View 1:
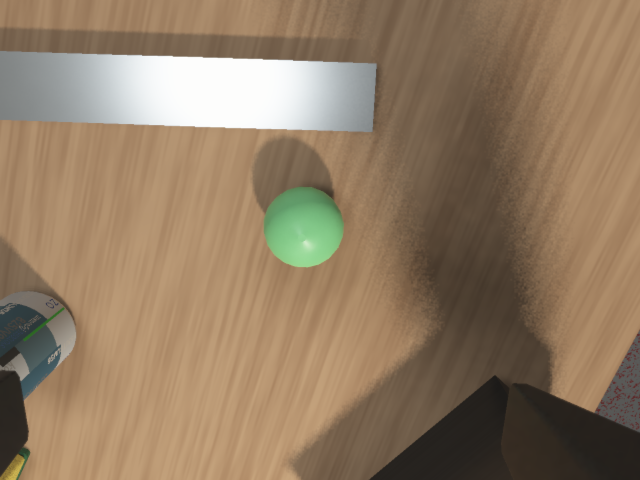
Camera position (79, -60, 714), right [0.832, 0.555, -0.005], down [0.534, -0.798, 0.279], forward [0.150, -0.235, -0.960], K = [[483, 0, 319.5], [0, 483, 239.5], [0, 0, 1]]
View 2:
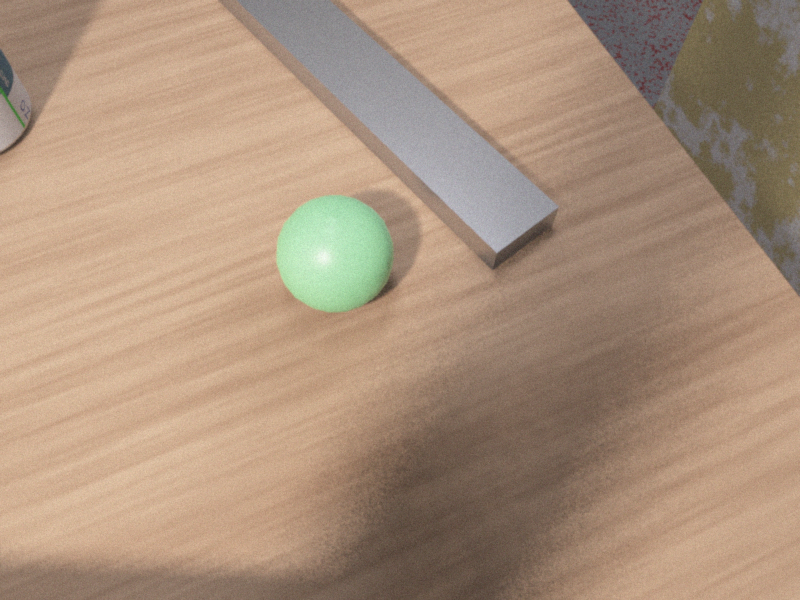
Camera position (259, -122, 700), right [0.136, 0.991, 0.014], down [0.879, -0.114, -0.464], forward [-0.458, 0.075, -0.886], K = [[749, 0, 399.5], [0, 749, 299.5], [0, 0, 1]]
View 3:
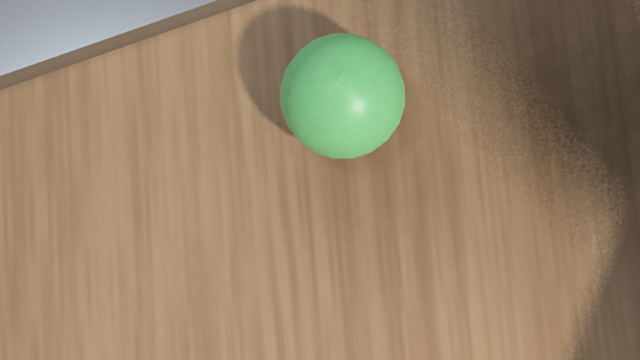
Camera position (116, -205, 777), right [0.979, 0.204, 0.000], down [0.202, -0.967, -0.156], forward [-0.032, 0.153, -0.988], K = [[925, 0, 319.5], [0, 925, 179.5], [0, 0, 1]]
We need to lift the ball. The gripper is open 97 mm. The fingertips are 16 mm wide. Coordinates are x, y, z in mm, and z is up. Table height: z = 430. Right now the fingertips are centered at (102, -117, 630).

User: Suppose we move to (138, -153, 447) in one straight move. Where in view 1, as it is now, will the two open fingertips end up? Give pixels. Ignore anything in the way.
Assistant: (237, 291) and (400, 295)

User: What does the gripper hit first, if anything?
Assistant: Nothing

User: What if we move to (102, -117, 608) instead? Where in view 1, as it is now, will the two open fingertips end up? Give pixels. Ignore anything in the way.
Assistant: (78, 348) and (471, 358)

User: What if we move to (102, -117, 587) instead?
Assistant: (113, 313) and (450, 321)

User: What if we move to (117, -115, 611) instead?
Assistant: (129, 380) and (525, 390)
